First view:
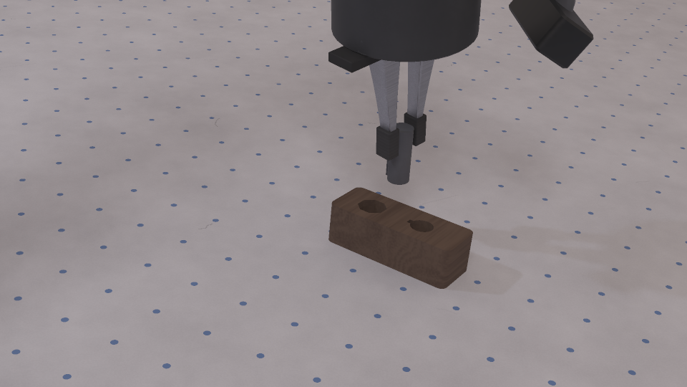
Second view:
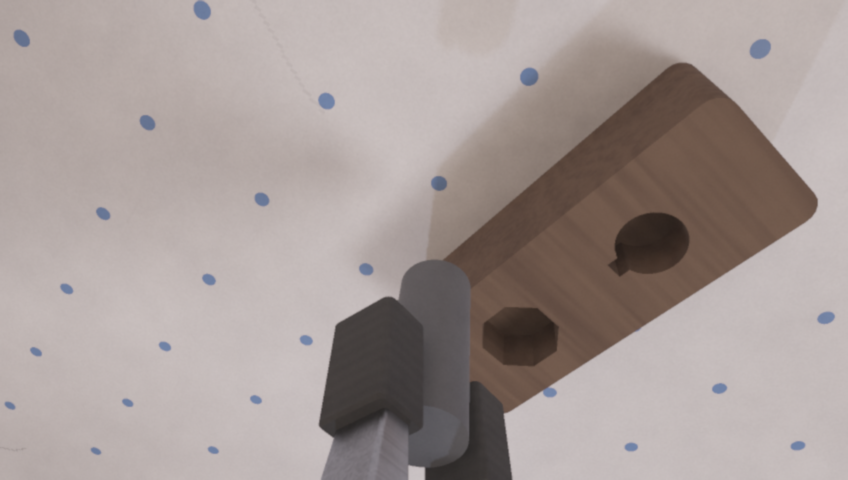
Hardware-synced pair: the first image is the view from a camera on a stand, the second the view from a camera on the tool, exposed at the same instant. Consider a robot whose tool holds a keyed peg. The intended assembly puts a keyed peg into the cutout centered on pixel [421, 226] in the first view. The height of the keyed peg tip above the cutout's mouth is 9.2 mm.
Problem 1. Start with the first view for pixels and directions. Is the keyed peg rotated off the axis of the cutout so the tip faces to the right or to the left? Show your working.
Tip at [398, 179]
30 mm back along its center line: [401, 134]
If it were straight, that would be at [403, 133]
The difference has a component of 1.8 px to the left
At about 1.71 px/mm, that's 1.8 / 1.71 = 1.1 mm
Its back end leans asin(1.1 / 30) = 2° that way, so its tip points to the right
Answer: right
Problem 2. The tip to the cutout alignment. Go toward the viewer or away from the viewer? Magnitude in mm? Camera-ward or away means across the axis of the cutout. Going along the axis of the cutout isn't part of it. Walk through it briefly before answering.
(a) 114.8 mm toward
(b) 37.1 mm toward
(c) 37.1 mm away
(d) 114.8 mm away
The first view: tip at [398, 179], cutout at [421, 226]
The second view: tip at [435, 288], cutout at [651, 244]
Let g be the gap along the axis, d the offset away from the first view's camera, and s the offset to the right in the first view
s ≈ -17.3 mm
In the first view it looks 25.6 mm out along the axis: 0.88 g + 0.48 d + 0.01 s = 25.6
In the second view it looks -6.1 mm out along the axis: 0.54 g - 0.58 d - 0.61 s = -6.1
Solving: g = 9.0 mm, d = 37.1 mm
Answer: b
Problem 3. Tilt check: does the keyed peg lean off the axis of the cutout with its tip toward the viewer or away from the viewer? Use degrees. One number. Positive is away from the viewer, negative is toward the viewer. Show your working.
If it were straight, the keyed peg would be seen about 64° from end-on
It's seen about 61° from end-on
Its back end leans 64 - 61 = 3° toward the viewer, so its tip points away from the viewer
Answer: +3
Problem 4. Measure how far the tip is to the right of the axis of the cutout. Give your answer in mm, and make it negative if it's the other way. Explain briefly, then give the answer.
Tip at [398, 179], cutout at [421, 226]
Gap along the axis ≈ 9.2 mm
Pushed straight in, it lands at [396, 192]
Its miss has a component of 29.6 px to the left
Scale that way ≈ 1.71 px/mm
Offset = 29.6 / 1.71 = 17.3 mm
Answer: -17.3
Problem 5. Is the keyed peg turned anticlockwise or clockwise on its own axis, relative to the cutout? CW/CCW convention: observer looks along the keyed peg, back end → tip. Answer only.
clockwise
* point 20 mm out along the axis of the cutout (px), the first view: [426, 194]
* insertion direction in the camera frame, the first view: [-0.09, 0.89, 0.46]
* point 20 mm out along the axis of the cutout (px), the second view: [677, 306]
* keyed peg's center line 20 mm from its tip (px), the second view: [428, 363]
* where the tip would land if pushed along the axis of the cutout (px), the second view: [440, 262]
